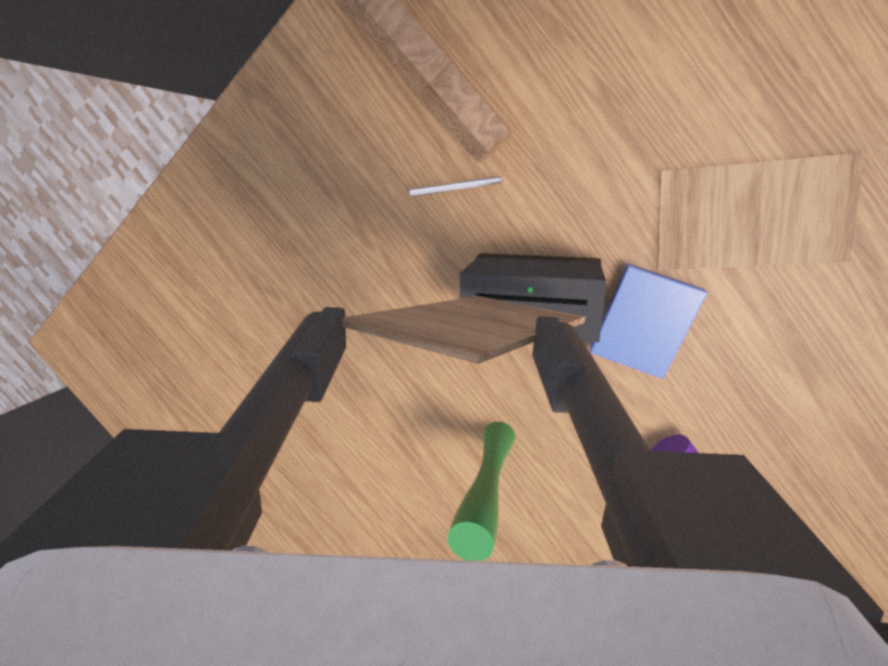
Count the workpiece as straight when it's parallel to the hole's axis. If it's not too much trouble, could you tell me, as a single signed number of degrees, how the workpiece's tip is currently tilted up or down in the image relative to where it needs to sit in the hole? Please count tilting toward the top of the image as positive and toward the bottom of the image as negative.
-7°
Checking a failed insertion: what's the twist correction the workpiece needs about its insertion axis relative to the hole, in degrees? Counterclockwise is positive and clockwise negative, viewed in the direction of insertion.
3°
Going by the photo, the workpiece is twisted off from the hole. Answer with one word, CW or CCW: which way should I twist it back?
CCW
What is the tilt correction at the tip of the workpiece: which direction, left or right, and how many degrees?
Left, 20°
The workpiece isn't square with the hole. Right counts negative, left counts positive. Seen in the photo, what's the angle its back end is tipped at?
20°
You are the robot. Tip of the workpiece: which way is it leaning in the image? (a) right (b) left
a
